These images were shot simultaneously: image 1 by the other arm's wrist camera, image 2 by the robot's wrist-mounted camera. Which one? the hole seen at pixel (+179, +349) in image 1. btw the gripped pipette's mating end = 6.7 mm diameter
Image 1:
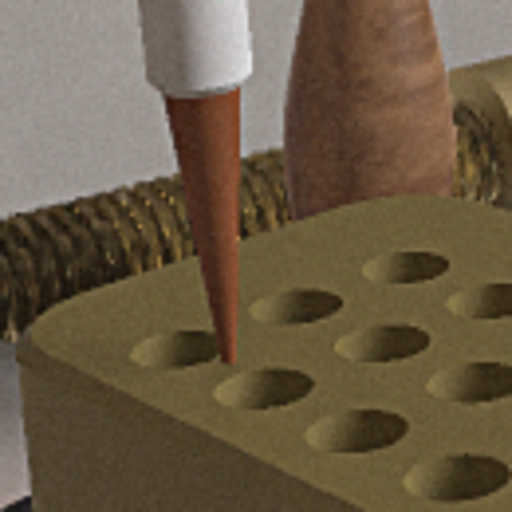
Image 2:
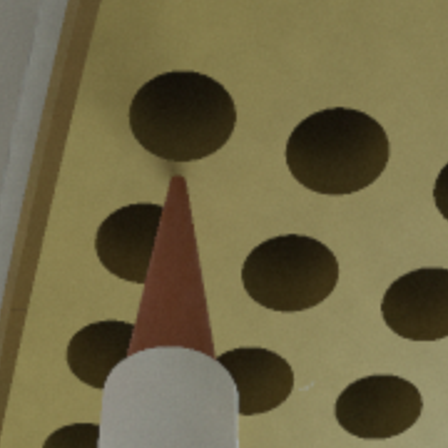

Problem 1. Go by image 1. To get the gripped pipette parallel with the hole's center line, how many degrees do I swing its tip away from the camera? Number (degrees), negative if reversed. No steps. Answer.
-1

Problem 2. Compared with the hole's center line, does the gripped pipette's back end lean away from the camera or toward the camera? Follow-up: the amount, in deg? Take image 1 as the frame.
1 deg toward

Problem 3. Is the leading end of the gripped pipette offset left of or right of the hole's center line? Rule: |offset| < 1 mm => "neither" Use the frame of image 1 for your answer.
Right

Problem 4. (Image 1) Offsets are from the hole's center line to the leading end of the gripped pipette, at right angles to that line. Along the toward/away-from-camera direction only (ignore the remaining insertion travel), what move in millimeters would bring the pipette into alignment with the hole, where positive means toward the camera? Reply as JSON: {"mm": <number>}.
{"mm": -4}

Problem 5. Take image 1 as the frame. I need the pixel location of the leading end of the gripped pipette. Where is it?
(229, 361)

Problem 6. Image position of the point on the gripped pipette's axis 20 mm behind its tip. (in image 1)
(207, 147)

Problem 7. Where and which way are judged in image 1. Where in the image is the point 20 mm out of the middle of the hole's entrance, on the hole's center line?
(160, 136)

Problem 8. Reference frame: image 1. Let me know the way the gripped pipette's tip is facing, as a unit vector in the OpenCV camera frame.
[0.04, 0.96, 0.27]

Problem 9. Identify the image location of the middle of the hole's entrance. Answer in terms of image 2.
(182, 117)

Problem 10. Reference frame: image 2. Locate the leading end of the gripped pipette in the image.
(178, 182)

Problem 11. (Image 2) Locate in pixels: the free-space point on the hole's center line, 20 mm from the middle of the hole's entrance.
(183, 264)

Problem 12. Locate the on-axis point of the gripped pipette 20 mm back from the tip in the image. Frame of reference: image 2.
(172, 335)

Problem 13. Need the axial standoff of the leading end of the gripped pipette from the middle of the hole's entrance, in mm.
0

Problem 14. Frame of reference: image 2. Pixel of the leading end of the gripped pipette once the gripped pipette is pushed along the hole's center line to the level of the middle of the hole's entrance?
(178, 181)

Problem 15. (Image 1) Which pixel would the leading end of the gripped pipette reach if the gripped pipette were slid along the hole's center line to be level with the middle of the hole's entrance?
(229, 363)

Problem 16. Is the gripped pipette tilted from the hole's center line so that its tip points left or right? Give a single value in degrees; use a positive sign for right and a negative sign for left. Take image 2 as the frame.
1
